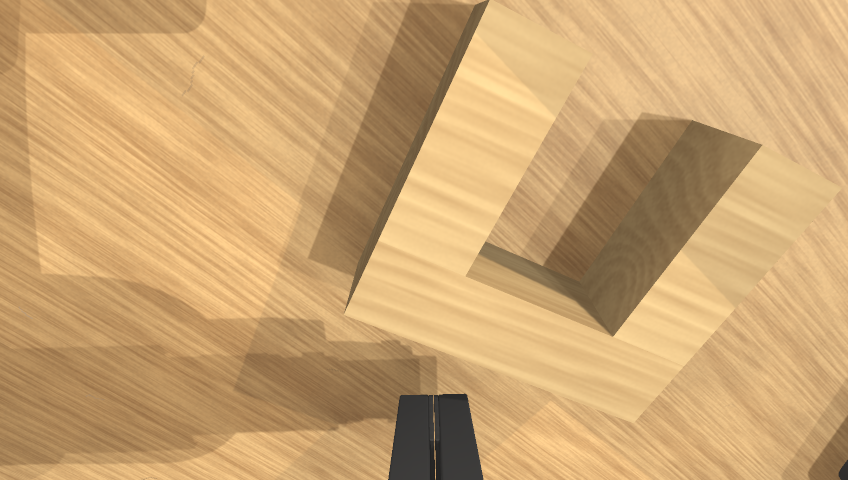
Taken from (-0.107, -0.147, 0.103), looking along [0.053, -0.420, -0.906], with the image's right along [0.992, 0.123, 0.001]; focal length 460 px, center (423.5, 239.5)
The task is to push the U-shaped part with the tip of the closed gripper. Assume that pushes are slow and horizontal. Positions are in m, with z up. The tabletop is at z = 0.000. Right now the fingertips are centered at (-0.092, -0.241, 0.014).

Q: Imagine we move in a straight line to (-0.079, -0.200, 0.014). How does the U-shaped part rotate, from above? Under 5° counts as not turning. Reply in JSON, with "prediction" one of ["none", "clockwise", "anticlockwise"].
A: {"prediction": "none"}
